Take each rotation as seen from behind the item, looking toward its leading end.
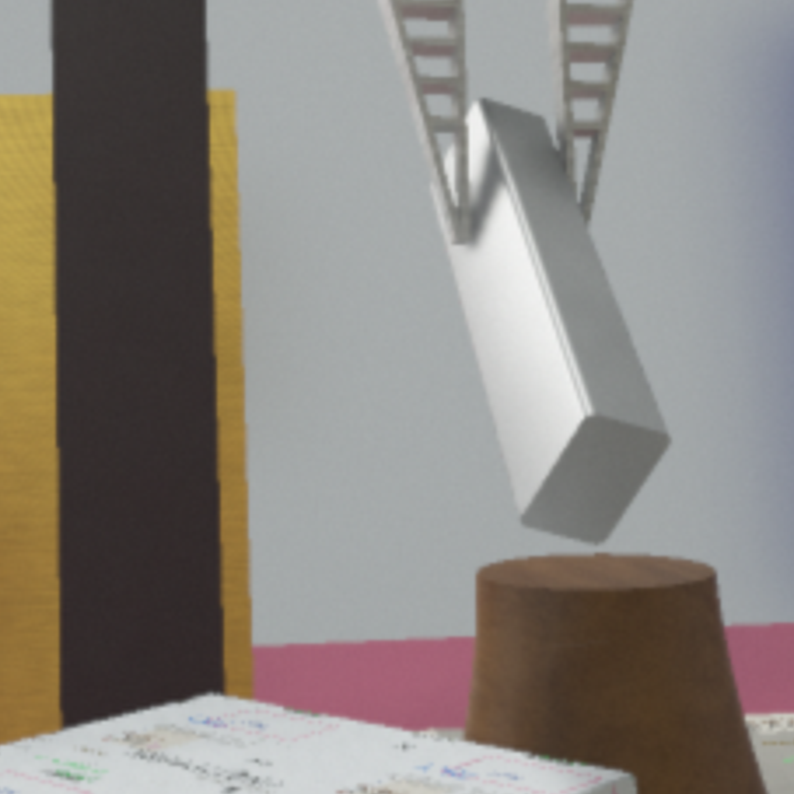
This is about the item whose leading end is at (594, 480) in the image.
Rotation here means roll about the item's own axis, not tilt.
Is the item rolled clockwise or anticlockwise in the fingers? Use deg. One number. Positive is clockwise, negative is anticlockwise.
-18
